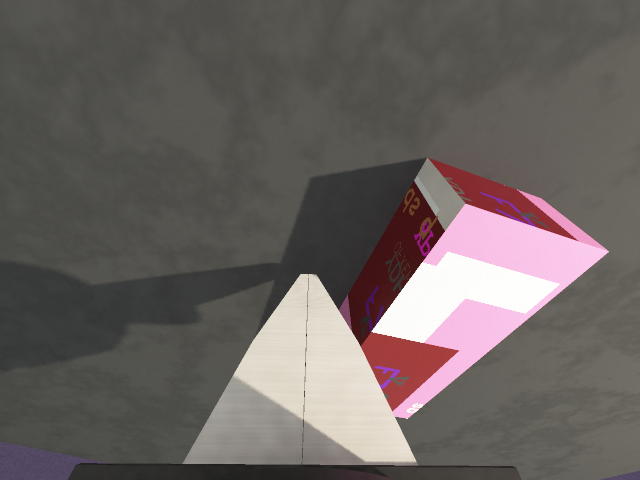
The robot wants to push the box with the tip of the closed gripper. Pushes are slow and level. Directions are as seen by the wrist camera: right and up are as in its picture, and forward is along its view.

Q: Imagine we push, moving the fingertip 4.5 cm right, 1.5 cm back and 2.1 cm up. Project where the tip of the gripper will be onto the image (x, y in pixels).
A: (423, 231)

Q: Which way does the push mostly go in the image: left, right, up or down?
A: right

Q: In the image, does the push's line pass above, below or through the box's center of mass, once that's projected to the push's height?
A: Above it

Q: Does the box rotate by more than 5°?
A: Yes.
